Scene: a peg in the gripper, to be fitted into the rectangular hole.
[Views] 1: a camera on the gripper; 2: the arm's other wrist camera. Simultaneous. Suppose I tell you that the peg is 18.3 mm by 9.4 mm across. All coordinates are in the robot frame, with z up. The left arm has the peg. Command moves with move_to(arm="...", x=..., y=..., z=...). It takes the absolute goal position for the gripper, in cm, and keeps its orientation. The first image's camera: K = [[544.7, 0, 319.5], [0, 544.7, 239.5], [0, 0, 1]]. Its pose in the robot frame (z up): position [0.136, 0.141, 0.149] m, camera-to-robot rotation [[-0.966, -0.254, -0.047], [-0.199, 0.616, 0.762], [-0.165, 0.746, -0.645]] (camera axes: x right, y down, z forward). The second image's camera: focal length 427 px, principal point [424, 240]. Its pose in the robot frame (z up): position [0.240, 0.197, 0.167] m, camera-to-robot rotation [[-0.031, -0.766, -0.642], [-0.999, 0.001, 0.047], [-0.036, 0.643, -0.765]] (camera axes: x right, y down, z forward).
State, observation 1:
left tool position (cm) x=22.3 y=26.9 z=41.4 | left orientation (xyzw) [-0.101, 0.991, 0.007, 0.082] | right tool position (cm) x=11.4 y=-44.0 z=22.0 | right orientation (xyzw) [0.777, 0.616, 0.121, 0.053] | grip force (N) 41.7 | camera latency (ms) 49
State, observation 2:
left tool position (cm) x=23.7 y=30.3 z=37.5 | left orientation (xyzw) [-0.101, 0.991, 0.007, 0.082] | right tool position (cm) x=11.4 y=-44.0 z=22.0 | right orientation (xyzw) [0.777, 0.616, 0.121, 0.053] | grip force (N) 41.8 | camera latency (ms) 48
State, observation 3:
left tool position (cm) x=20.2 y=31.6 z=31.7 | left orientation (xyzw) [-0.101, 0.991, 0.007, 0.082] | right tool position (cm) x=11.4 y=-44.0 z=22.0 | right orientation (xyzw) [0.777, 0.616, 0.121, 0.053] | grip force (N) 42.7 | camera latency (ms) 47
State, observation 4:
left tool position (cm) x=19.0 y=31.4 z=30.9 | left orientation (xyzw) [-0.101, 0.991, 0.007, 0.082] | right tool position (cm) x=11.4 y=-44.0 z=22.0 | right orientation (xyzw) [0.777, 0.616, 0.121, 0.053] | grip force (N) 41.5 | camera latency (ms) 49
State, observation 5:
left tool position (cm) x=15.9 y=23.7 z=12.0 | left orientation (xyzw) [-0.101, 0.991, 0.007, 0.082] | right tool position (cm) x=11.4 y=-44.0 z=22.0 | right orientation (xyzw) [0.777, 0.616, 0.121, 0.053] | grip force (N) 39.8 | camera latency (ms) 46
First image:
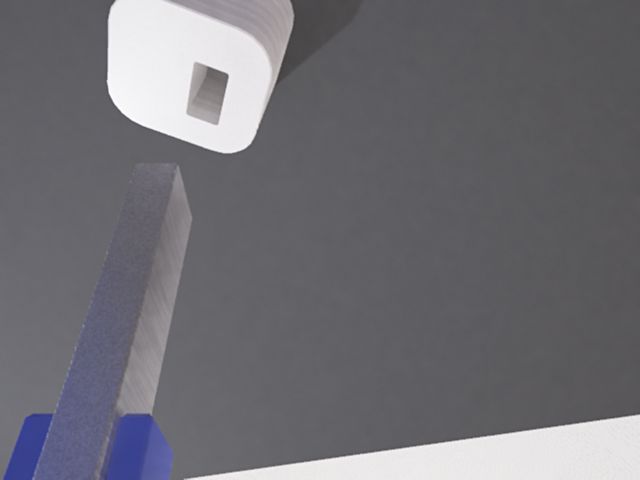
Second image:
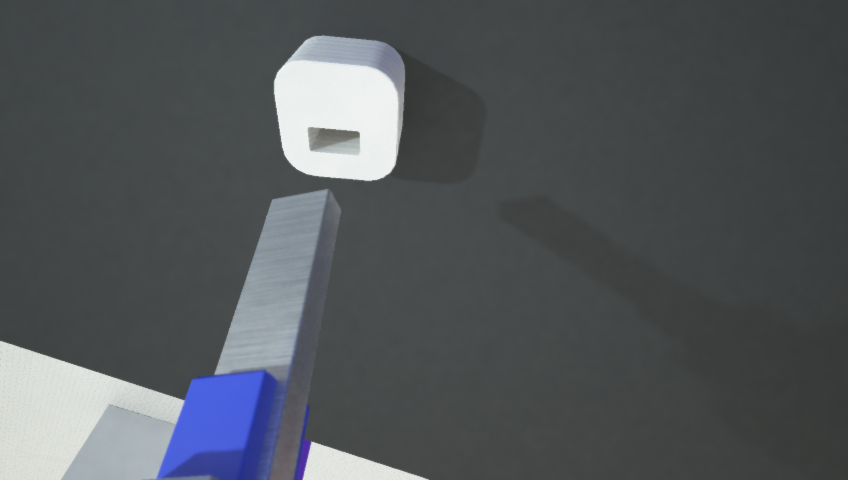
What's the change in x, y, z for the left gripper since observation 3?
x=-4.3 y=-7.9 z=-19.7
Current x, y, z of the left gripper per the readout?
x=15.9 y=23.7 z=12.0
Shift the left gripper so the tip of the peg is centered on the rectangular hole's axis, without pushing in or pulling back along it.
move_to(arm="left", x=16.1, y=23.6, z=12.0)
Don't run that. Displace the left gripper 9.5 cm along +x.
move_to(arm="left", x=25.4, y=23.7, z=12.0)
